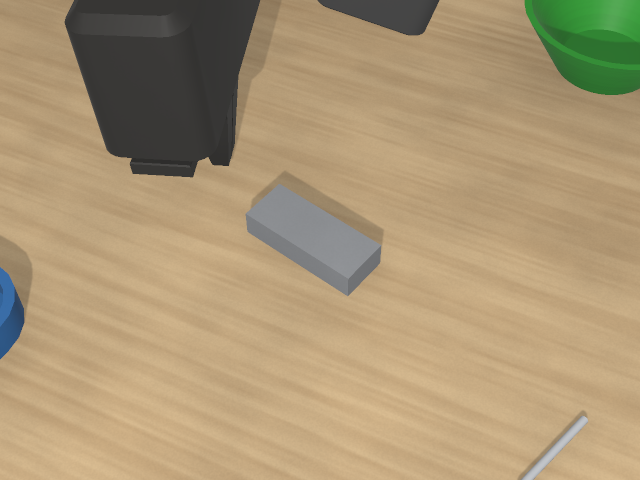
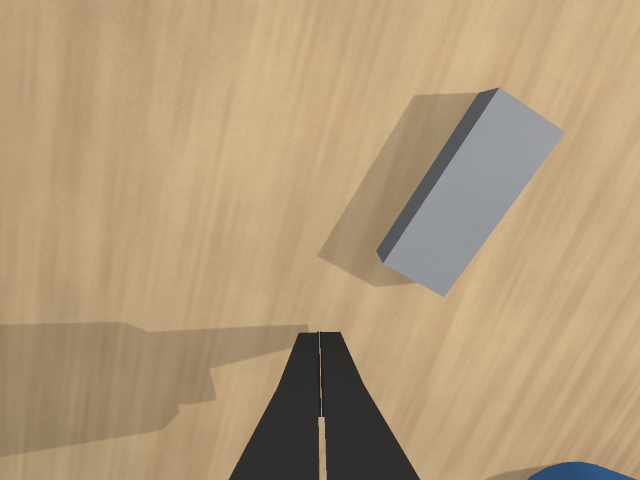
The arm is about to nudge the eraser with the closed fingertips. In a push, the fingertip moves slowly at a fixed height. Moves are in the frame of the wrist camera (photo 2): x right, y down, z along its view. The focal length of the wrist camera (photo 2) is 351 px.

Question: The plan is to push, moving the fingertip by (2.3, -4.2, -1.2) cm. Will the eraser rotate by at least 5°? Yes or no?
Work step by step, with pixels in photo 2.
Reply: The push goes from (319, 340) to (400, 205).
In photo 2, it goes mostly up.
The center of mass is at (460, 197).
The push's line passes left of the center of mass.
Pushing up, left of the center of mass, turns it clockwise.
Answer: Yes

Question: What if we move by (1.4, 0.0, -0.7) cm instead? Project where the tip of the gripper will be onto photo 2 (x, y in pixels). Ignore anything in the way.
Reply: (365, 346)

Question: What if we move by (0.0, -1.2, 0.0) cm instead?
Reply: (321, 302)
